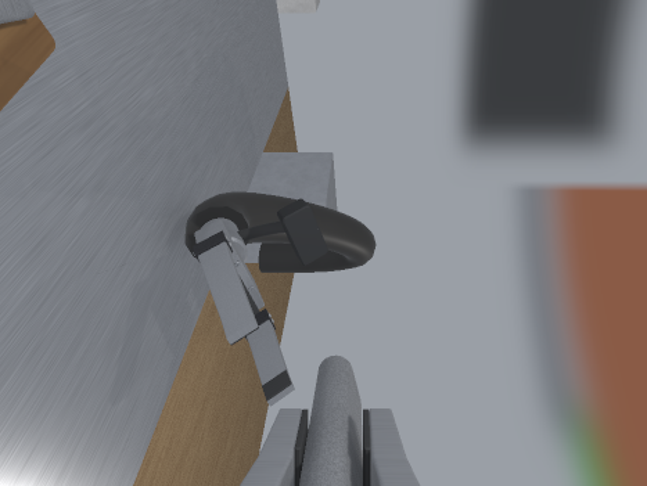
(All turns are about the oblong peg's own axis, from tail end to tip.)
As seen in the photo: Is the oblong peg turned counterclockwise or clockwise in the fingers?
Counterclockwise
